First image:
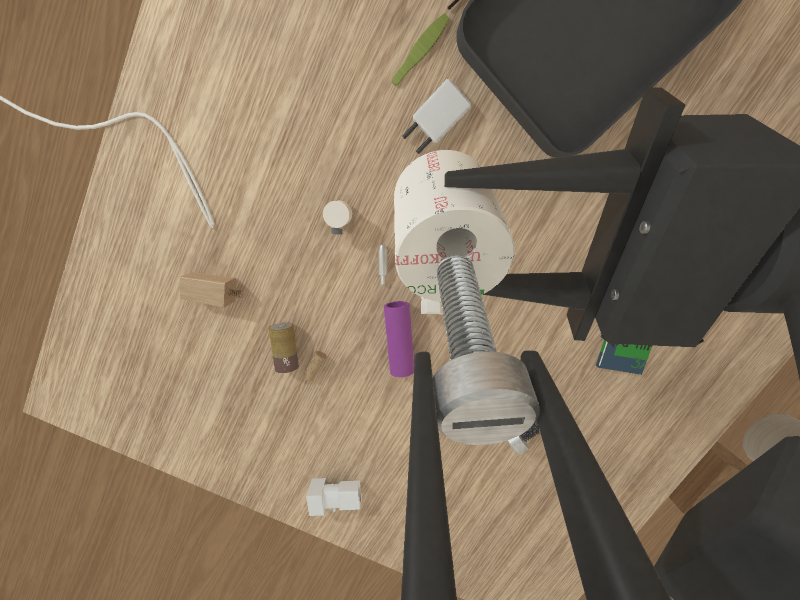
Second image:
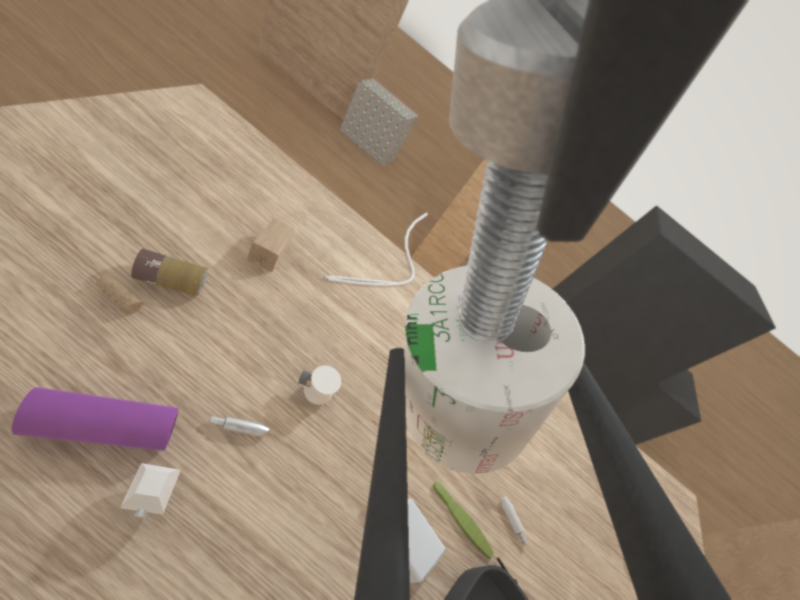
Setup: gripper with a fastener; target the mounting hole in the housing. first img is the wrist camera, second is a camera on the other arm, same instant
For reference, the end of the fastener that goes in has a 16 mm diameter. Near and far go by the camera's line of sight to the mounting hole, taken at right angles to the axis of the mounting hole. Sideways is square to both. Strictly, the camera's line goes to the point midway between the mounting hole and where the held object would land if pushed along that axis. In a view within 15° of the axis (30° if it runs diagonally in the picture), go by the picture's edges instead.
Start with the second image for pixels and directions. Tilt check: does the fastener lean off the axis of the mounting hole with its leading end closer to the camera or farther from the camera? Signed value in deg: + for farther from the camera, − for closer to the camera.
1
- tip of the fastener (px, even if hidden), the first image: (454, 268)
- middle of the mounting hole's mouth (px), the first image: (456, 245)
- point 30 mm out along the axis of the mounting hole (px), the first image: (467, 294)
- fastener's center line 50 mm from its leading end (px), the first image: (475, 364)
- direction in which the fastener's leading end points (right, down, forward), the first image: [-0.03, -0.69, 0.72]
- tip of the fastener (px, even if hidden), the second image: (485, 320)
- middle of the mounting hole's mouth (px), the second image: (521, 326)
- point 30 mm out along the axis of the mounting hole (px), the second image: (553, 249)
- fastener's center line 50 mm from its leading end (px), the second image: (530, 159)
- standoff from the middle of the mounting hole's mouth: 2 mm
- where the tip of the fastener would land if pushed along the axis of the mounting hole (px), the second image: (484, 325)
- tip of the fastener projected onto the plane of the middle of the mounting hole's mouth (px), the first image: (453, 265)
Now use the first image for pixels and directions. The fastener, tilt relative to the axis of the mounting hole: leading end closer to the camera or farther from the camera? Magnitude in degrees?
closer, 1 degree
